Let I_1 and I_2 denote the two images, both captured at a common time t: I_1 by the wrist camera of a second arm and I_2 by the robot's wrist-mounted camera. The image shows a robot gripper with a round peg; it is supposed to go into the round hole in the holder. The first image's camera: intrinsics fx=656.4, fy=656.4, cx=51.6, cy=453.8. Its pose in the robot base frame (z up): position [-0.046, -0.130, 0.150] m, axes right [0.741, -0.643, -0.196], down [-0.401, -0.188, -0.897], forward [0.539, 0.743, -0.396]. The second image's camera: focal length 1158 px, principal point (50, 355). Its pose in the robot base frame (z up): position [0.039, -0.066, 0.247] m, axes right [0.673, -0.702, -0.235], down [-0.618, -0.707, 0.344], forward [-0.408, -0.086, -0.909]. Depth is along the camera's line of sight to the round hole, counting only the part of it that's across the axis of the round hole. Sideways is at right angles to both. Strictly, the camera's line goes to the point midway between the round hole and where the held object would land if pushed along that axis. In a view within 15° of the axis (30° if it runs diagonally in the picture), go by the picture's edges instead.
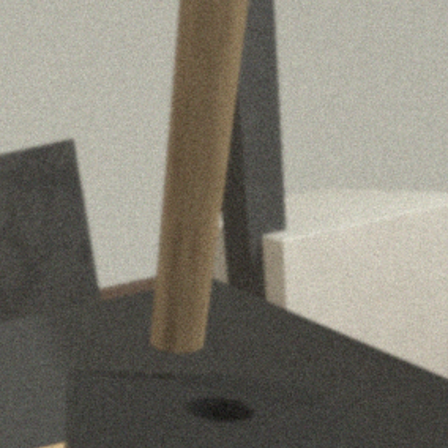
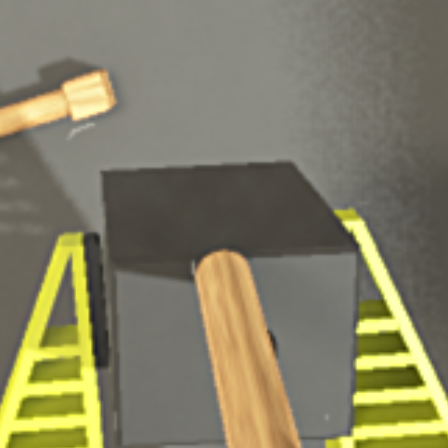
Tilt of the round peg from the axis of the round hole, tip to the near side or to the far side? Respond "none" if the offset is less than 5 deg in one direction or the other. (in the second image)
near side
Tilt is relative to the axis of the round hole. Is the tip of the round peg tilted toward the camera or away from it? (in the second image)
toward
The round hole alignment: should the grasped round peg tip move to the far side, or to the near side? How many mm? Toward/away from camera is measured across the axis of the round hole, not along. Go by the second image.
10.4 mm to the far side
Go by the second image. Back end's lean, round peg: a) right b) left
b
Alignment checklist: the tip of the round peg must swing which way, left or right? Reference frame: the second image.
left
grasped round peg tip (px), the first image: (176, 342)
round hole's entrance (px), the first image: (219, 409)
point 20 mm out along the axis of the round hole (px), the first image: (249, 186)
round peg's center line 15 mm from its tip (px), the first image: (192, 196)
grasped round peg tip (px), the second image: (222, 275)
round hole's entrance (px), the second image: (247, 351)
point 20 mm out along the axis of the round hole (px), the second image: (276, 427)
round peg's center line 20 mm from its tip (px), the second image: (245, 371)
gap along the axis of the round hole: 3.7 mm
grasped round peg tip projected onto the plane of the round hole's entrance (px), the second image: (218, 265)
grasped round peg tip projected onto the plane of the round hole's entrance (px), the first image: (173, 375)
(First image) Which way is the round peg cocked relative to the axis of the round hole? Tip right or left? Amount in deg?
1 deg left
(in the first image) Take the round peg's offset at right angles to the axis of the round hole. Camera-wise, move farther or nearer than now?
Nearer
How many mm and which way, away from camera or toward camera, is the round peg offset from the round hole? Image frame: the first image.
9.2 mm away from the camera.
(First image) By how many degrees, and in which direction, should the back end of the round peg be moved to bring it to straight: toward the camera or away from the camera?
8°, away from the camera
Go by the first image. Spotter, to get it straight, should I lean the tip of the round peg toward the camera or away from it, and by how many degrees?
Toward the camera, 8°
